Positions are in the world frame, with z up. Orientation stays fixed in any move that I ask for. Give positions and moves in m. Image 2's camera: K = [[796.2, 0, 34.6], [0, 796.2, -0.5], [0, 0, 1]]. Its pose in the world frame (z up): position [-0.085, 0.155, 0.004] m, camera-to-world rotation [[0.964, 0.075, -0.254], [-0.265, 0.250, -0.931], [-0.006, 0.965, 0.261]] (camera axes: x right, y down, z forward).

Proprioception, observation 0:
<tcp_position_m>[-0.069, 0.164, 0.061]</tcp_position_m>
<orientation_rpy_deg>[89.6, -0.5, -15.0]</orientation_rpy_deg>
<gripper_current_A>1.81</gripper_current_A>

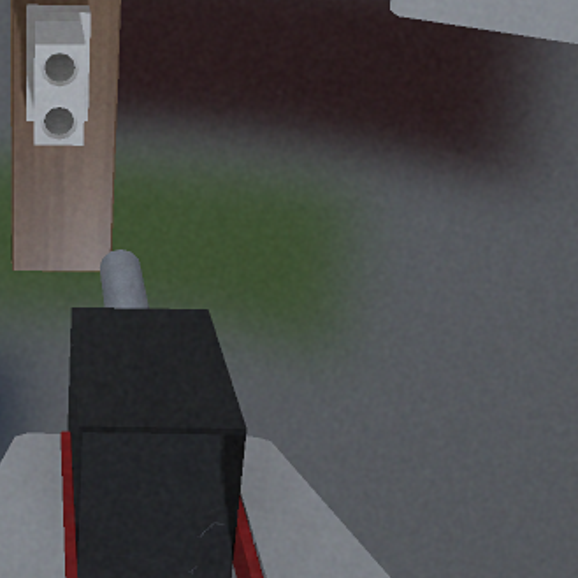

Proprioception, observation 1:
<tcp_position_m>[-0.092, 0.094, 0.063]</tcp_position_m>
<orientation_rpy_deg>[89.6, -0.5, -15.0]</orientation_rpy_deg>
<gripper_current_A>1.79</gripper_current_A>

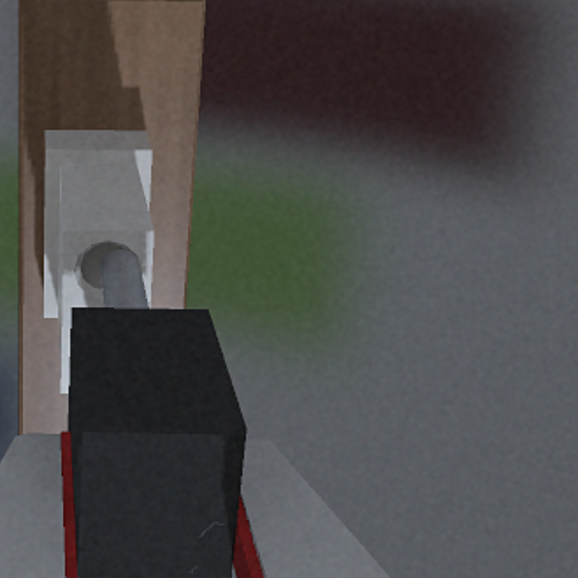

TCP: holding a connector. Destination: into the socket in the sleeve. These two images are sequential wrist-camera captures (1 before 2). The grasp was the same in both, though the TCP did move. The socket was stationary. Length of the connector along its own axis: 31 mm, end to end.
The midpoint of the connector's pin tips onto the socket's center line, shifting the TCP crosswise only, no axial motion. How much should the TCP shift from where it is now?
[-0.001, 0.000, 0.001]
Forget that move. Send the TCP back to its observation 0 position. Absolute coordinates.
[-0.069, 0.164, 0.061]
